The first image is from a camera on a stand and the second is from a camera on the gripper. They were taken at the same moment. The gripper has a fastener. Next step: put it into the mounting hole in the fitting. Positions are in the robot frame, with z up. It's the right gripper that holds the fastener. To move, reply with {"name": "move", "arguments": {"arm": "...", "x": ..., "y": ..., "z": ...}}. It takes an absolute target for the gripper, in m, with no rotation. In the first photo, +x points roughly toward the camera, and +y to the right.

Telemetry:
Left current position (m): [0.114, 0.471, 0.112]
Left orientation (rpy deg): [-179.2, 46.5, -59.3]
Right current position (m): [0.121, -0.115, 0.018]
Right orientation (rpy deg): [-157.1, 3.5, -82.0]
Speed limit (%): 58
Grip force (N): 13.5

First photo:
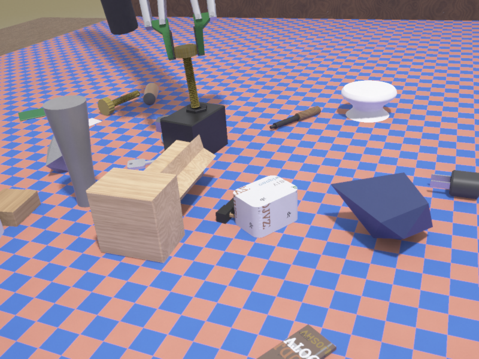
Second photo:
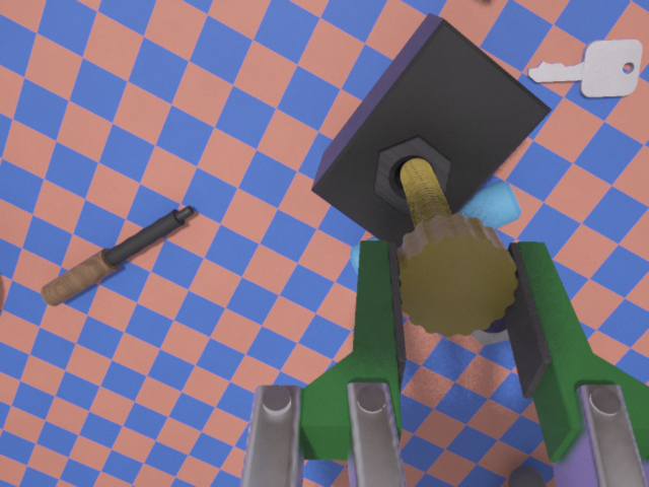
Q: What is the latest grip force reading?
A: 13.5 N
